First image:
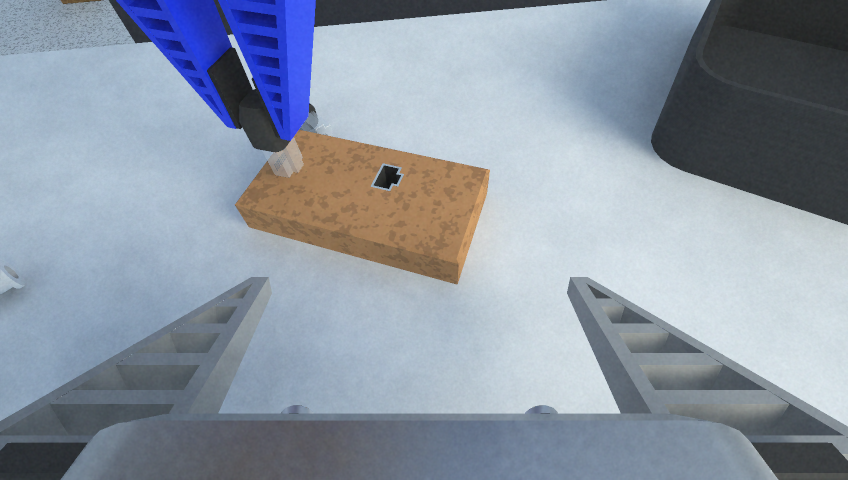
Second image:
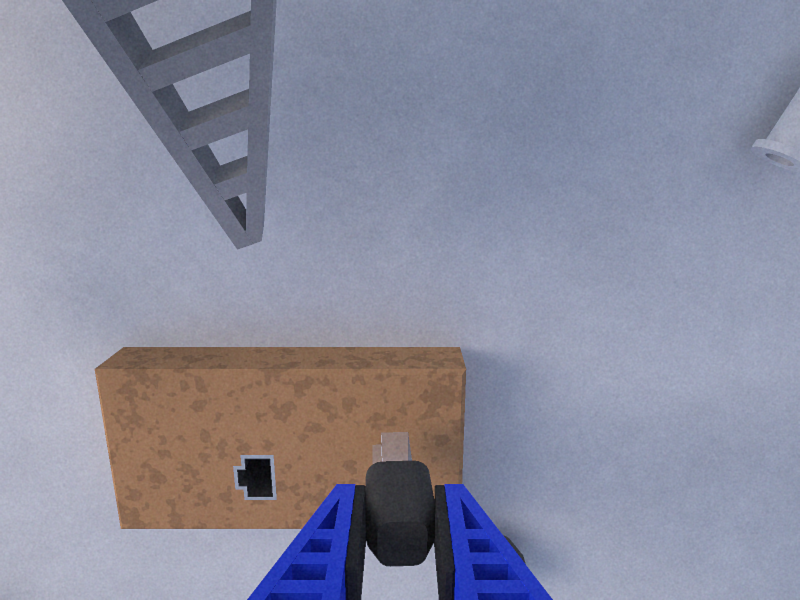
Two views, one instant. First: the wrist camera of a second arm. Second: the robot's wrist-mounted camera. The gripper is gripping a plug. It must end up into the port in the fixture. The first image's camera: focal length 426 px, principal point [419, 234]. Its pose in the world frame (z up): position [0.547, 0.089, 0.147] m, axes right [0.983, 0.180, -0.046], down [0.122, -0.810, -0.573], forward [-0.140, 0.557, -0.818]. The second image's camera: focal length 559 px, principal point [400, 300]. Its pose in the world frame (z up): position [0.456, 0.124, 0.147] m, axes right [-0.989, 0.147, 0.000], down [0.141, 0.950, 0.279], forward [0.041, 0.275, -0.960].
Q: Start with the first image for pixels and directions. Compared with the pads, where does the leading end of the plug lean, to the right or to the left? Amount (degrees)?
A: Right, 3 degrees

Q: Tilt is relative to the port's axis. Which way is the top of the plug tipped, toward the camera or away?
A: away

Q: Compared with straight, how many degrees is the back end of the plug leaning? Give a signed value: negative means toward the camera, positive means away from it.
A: +2°

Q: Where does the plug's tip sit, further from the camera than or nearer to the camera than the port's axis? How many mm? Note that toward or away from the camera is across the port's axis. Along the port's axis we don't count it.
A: Further, 11.8 mm

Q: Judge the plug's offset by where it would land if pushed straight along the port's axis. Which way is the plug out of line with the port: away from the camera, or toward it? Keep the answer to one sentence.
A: It is out of line away from the camera.

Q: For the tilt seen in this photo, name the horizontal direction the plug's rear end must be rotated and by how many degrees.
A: Right, 3°

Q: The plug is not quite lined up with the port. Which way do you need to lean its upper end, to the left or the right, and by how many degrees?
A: To the right, 3°
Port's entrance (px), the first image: [386, 176]
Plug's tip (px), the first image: [289, 166]
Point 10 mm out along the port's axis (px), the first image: [383, 159]
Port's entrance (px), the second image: [258, 477]
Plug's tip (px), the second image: [394, 452]
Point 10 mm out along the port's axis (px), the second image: [249, 501]
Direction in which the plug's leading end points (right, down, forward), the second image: [-0.05, -0.28, 0.96]
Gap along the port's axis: 7.7 mm
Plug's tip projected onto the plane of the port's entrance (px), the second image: [394, 436]
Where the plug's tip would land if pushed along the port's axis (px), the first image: [294, 179]

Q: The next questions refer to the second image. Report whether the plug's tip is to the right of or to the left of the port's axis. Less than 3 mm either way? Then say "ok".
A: Right

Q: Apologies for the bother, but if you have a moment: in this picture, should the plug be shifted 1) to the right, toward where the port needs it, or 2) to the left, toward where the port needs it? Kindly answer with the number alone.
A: 2

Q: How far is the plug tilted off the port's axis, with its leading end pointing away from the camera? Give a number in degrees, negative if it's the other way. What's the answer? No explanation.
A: 1

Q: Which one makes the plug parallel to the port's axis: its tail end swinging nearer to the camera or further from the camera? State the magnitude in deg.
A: Further, 1 degree
